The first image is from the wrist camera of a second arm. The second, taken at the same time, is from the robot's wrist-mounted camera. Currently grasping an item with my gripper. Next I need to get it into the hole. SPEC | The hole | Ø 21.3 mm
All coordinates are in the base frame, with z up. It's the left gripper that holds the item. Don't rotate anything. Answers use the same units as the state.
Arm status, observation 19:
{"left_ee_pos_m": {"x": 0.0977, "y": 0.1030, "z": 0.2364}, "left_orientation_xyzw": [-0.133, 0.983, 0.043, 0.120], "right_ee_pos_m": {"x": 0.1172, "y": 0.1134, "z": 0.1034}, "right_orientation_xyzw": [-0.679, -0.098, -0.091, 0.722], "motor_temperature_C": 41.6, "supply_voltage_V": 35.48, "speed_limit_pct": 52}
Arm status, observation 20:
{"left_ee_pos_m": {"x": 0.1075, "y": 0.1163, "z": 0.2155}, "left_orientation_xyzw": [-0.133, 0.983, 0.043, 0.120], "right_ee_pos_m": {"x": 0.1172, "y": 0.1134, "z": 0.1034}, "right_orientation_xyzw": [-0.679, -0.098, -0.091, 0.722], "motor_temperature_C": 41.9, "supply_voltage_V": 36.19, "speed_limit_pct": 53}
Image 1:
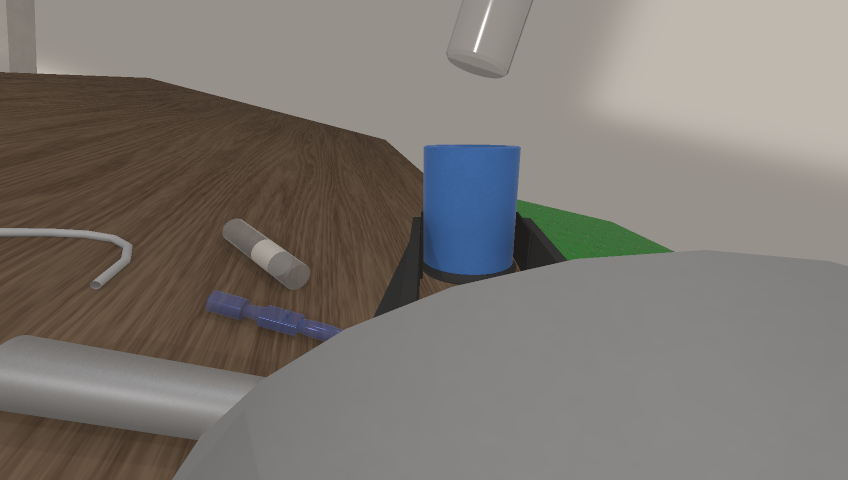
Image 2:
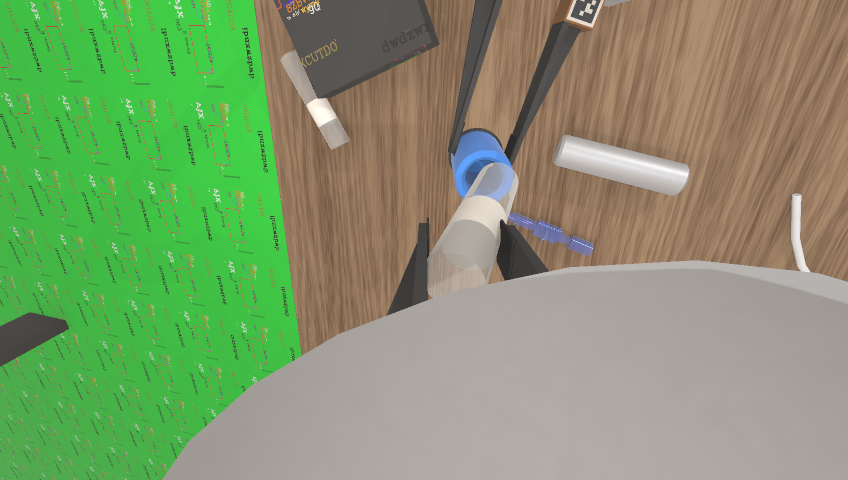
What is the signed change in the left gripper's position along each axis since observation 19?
{"x": 0.0098, "y": 0.0133, "z": -0.0209}
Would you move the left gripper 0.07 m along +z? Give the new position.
{"x": 0.1075, "y": 0.1163, "z": 0.2855}
